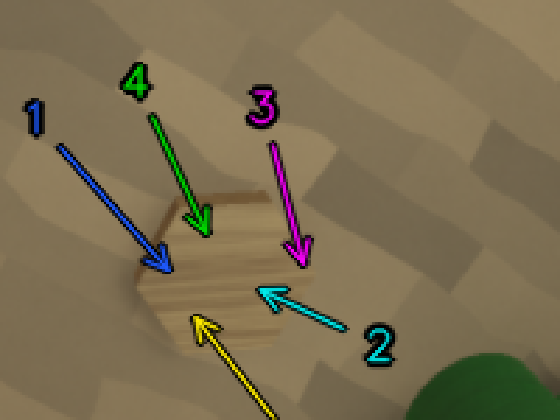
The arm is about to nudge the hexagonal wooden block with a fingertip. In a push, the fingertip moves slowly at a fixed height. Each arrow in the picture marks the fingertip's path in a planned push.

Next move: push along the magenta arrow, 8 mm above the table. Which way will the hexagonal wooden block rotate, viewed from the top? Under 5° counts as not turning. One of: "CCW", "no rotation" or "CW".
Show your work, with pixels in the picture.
The push goes from [272, 144] to [303, 263].
In the picture, it goes mostly down.
The center of mass is at [224, 273].
The push's line passes right of the center of mass.
Pushing down, right of the center of mass, turns it clockwise.
Answer: CW
